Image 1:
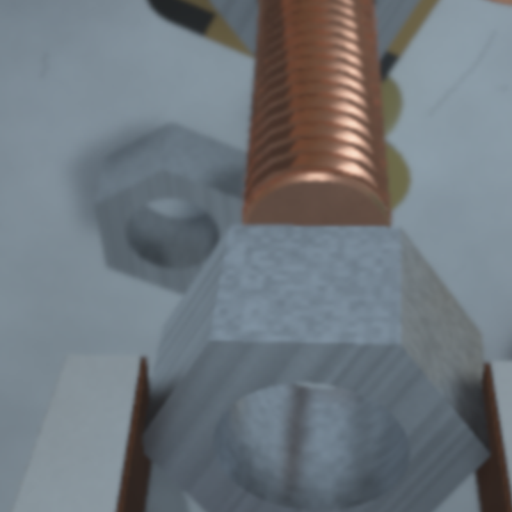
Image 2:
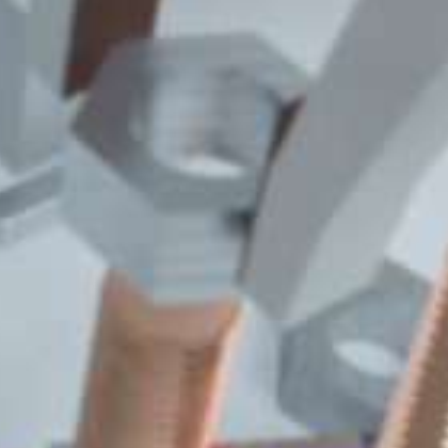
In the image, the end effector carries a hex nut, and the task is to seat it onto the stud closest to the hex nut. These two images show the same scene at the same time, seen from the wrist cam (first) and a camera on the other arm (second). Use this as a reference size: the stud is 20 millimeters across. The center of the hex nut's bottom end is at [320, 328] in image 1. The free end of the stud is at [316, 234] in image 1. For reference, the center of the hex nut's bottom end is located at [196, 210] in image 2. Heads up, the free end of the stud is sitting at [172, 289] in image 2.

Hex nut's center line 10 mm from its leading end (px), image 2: [204, 157]
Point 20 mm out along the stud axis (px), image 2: [192, 195]
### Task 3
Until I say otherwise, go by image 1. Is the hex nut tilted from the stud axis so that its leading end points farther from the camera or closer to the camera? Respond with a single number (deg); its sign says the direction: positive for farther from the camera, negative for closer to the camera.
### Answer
0
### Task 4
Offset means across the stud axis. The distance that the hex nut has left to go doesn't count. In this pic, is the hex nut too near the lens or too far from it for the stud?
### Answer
Too near
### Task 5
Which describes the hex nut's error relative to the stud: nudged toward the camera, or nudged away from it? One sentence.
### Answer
It's nudged toward the camera.
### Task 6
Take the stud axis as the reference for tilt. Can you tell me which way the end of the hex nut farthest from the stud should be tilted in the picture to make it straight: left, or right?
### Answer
Right
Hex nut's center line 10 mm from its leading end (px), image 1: [315, 396]
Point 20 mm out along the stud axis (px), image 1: [316, 353]
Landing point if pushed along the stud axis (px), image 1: [320, 229]
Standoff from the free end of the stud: 17.0 mm
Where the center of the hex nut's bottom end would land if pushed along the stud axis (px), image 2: [179, 289]
